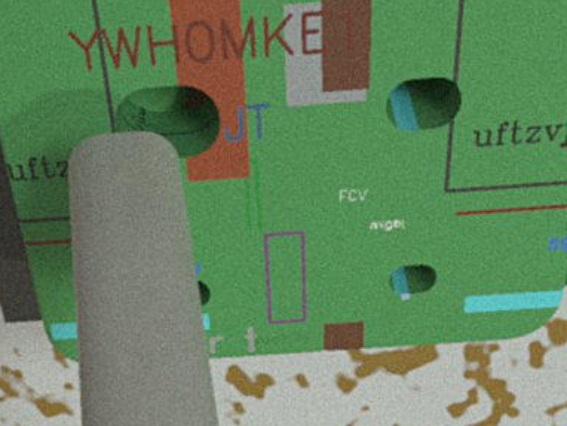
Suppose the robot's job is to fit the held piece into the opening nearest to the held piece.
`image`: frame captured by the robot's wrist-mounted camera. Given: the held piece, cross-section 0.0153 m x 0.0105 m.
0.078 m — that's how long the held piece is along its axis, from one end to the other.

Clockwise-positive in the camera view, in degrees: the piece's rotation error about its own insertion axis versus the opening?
3°
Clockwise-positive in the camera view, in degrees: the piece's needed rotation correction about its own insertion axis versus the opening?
-3°
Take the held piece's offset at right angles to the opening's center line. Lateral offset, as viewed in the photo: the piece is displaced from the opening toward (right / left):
Left
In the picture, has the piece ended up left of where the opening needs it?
Yes
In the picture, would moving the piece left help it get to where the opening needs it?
No
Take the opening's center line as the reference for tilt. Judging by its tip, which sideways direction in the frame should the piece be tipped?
Right
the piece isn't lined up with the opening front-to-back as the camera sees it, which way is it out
forward, toward the camera
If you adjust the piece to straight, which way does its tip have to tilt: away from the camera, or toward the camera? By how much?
Away from the camera, 6 degrees
